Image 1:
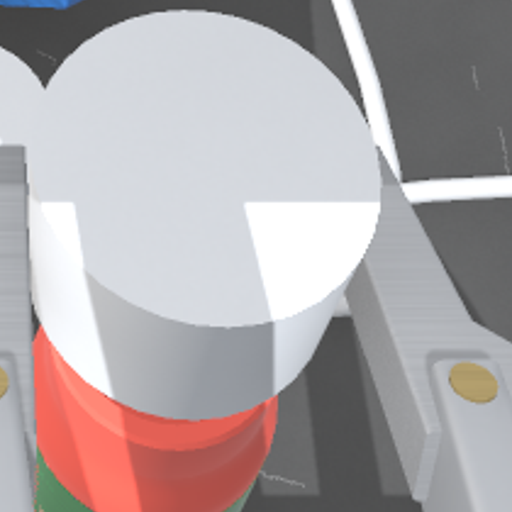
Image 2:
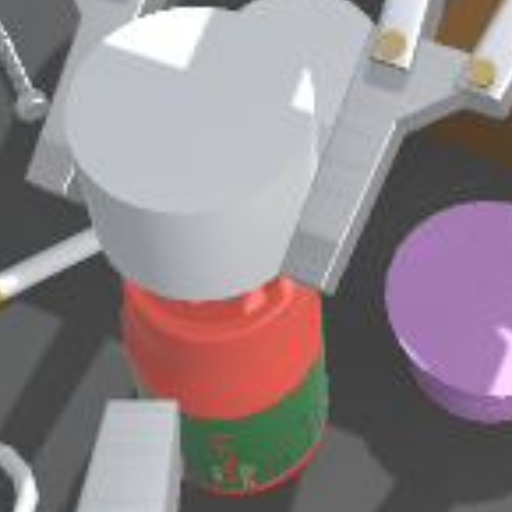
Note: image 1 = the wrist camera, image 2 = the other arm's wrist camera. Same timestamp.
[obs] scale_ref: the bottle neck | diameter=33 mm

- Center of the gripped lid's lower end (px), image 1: [176, 262]
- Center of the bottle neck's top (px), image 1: [166, 322]
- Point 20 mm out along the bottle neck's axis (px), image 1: [182, 258]
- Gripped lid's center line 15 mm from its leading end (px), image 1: [190, 207]
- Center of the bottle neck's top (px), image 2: [211, 254]
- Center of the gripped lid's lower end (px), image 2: [205, 199]
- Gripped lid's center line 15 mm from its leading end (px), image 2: [197, 150]
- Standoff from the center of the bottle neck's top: 19.4 mm
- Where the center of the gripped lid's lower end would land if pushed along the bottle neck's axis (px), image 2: [215, 254]
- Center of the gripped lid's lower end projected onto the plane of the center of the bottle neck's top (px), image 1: [161, 323]
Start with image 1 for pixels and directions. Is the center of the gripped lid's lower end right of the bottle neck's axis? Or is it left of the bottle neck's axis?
Left
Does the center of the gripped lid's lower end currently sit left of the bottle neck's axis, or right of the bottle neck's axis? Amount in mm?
0.6 mm left
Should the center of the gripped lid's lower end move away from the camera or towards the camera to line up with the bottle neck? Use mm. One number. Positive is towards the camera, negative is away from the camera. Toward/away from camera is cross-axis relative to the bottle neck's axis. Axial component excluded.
-0.4
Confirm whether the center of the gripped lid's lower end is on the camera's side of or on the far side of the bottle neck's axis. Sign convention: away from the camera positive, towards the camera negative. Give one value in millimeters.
-0.4
